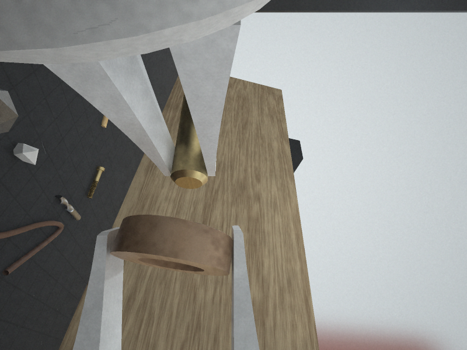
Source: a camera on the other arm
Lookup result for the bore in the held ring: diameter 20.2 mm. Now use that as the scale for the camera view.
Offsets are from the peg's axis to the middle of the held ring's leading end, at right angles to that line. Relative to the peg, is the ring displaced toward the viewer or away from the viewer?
Toward the viewer
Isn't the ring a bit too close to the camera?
Yes
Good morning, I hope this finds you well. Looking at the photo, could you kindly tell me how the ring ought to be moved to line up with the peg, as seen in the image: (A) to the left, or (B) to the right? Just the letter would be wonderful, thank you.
B
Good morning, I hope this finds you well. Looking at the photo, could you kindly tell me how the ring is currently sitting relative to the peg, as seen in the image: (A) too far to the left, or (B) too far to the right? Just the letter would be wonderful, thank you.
A
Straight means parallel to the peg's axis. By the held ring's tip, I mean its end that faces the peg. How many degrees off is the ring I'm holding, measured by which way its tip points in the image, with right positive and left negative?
7°
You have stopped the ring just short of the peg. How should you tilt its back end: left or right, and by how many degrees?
Right, 7°
